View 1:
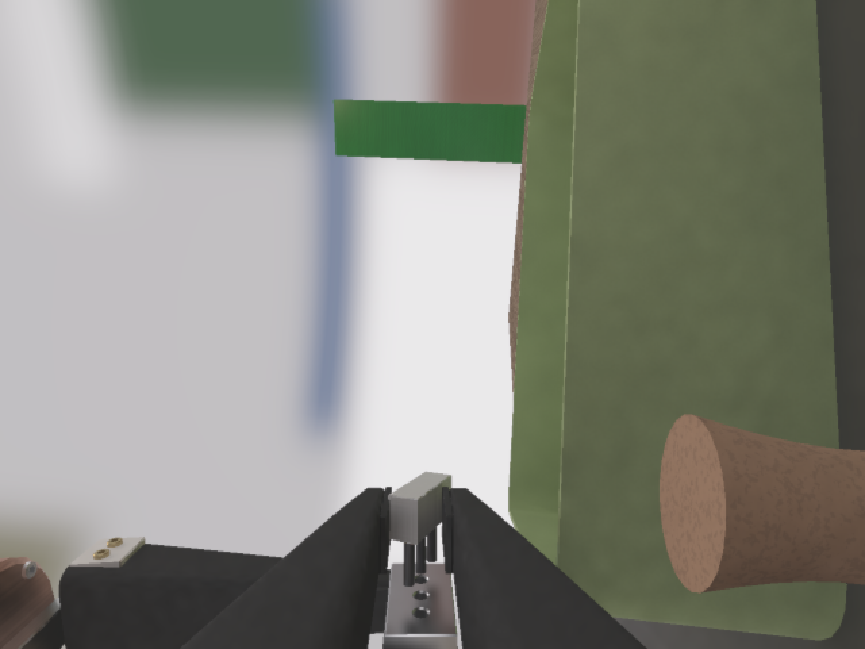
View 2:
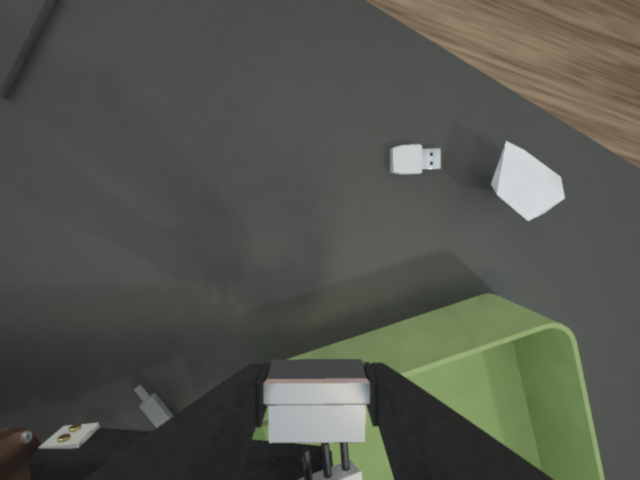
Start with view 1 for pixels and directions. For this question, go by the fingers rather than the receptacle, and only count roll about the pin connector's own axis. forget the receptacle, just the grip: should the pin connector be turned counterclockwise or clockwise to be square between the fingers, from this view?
counterclockwise
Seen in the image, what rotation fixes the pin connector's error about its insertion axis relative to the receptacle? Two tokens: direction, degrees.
anticlockwise 25
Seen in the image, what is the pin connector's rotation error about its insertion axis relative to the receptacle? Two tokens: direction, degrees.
clockwise 25
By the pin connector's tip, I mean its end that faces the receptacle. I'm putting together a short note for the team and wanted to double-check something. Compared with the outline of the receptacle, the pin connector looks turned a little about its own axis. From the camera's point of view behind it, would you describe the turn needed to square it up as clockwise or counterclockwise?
Counterclockwise
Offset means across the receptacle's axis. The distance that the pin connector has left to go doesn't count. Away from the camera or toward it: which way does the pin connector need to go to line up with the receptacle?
toward
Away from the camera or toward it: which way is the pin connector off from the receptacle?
away
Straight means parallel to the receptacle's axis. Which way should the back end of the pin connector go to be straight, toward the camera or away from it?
Toward the camera, by 5°.
